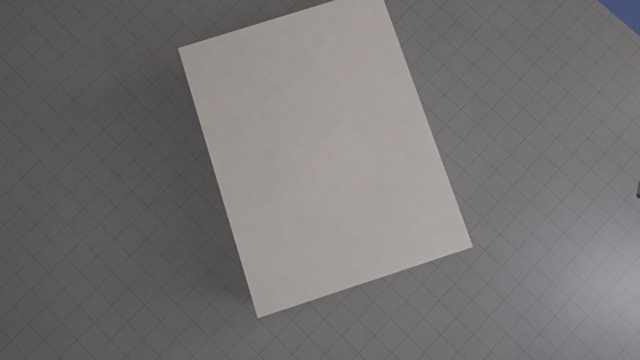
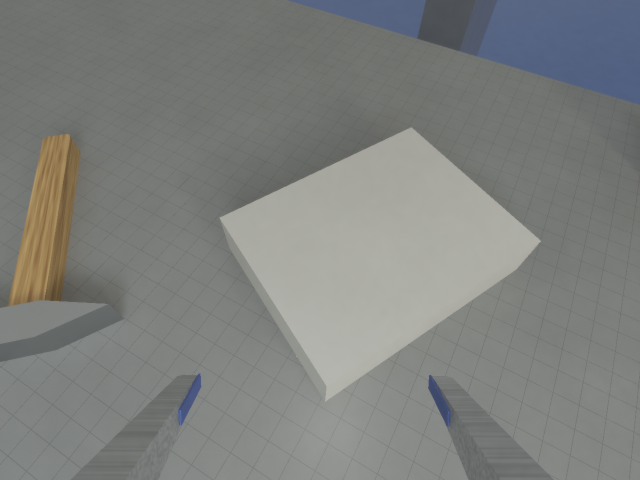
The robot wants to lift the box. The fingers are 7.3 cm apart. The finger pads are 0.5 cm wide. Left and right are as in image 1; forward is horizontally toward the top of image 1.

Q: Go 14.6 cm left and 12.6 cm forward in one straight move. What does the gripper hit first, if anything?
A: Nothing
